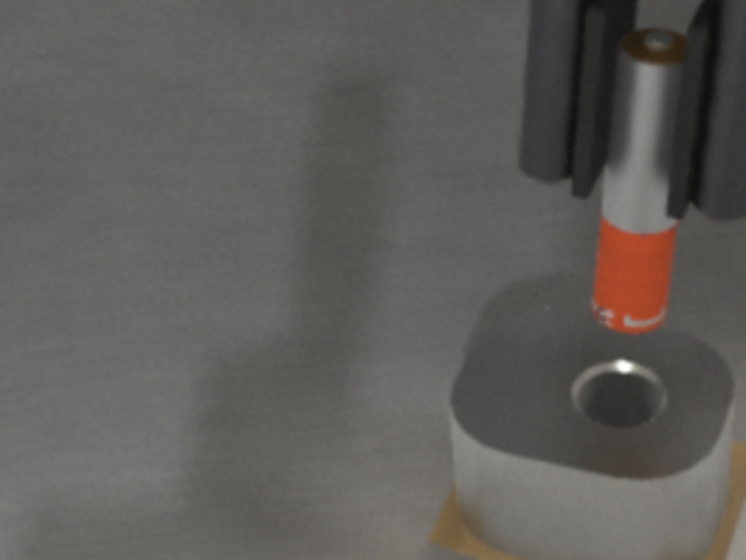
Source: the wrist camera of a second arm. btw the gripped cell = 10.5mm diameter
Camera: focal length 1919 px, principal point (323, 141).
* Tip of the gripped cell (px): (628, 312)
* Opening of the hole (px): (619, 394)
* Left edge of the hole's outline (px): (577, 393)
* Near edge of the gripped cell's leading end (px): (628, 333)
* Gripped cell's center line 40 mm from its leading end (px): (655, 71)
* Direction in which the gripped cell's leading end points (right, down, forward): [-0.01, 0.85, 0.52]
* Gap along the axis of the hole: 16.0 mm
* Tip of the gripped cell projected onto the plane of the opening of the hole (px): (628, 394)
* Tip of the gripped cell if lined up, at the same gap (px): (619, 312)
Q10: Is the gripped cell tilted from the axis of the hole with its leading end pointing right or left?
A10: Left
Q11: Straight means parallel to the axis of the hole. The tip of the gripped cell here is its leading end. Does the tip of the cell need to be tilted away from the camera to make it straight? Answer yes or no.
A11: yes
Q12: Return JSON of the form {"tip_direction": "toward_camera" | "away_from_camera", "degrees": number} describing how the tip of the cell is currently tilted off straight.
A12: {"tip_direction": "toward_camera", "degrees": 4}
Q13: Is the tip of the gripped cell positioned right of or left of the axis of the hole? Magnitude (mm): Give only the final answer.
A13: Right, 1.3 mm
